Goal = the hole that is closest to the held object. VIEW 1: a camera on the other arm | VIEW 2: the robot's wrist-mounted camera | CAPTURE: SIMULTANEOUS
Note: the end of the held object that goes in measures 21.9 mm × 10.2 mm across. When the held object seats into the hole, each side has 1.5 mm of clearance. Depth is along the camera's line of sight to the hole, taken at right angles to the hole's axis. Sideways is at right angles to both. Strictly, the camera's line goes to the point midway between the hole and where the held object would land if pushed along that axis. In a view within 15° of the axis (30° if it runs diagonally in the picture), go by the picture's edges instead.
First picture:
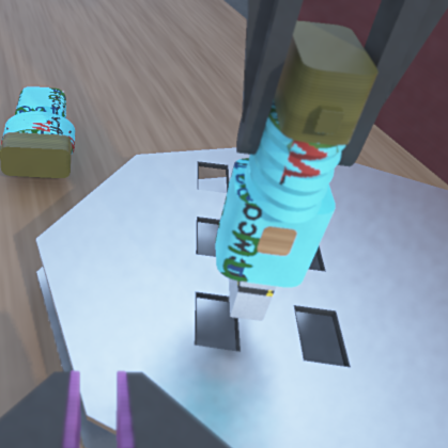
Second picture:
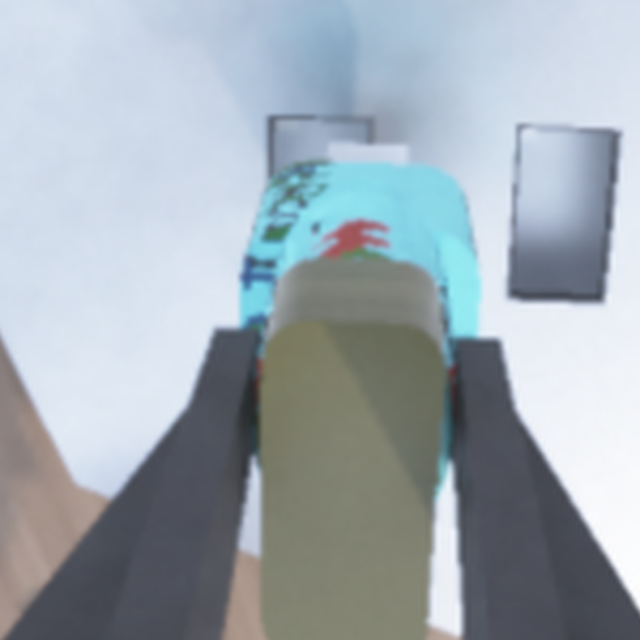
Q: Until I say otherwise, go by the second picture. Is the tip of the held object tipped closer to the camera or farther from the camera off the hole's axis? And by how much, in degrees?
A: 0°

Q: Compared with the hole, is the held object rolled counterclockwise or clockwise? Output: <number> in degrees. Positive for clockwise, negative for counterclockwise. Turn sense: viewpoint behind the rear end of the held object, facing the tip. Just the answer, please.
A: 0

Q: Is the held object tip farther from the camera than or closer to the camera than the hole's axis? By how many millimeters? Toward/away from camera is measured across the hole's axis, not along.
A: closer, 2.2 mm

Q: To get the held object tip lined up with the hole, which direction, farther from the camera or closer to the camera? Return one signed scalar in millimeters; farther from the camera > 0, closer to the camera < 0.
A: 2.2
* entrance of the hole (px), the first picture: (216, 320)
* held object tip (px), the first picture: (244, 297)
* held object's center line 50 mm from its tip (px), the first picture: (292, 155)
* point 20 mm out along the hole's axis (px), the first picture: (230, 274)
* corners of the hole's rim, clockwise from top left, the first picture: (197, 293), (234, 298), (238, 349), (196, 343)
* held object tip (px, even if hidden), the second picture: (365, 220)
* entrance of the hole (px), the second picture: (318, 207)
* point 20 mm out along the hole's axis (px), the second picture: (311, 255)
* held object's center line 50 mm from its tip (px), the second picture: (356, 374)
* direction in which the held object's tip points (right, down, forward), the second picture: [0.03, -0.42, 0.91]
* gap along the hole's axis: 10.3 mm
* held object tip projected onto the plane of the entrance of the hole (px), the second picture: (367, 197)
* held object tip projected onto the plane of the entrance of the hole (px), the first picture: (236, 319)
